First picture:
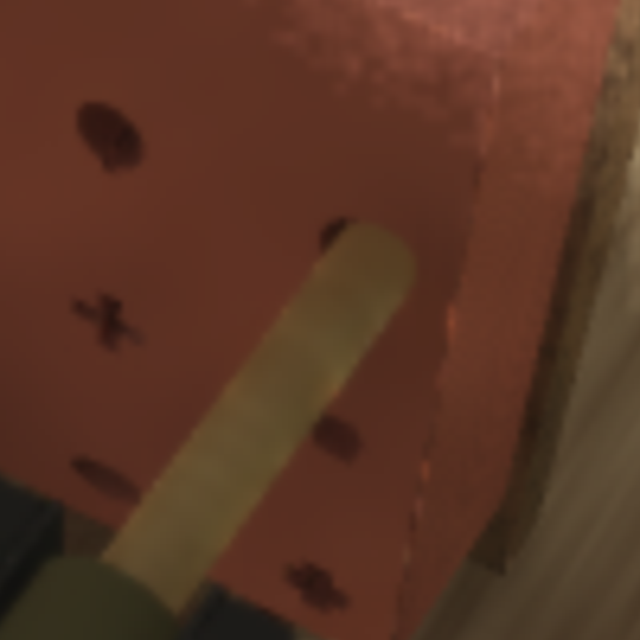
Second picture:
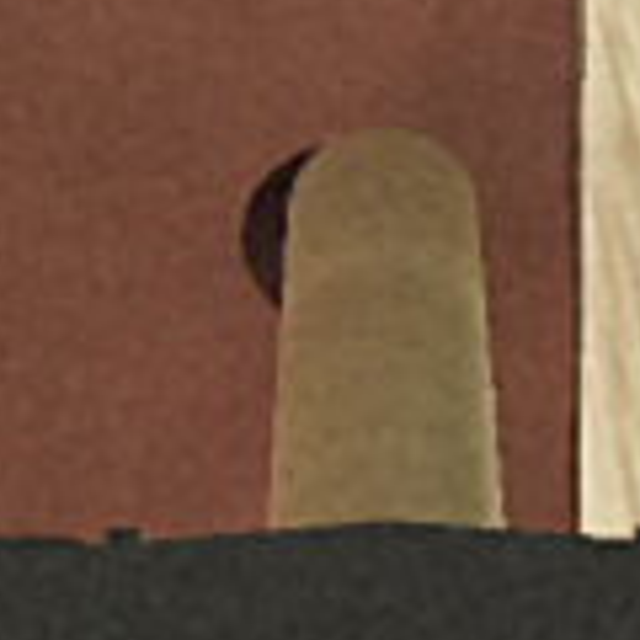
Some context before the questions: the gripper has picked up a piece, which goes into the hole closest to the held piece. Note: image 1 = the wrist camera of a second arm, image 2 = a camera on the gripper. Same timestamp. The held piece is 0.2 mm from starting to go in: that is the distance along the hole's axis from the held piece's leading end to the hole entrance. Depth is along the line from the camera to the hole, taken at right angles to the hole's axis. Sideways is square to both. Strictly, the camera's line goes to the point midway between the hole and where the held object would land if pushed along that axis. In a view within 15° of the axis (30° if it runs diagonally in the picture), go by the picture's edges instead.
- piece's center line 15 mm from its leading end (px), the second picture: (384, 356)
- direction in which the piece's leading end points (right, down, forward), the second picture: [0.01, -0.29, 0.96]

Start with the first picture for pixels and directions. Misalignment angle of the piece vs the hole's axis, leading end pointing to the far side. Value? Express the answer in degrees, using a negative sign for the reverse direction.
0
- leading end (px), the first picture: (378, 258)
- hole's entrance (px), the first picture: (360, 256)
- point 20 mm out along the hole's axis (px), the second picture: (335, 435)

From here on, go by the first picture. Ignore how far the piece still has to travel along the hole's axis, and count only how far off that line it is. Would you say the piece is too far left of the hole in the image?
No
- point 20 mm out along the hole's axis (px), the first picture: (253, 402)

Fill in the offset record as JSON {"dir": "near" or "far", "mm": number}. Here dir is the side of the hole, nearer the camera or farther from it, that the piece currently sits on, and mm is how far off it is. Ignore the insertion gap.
{"dir": "near", "mm": 1.6}

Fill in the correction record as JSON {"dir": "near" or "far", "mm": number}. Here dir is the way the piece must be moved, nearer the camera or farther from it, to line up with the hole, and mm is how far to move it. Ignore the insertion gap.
{"dir": "far", "mm": 1.6}
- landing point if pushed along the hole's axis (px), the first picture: (379, 257)
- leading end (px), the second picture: (382, 216)
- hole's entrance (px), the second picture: (340, 238)
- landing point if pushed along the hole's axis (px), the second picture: (382, 214)
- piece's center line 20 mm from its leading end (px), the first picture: (270, 405)
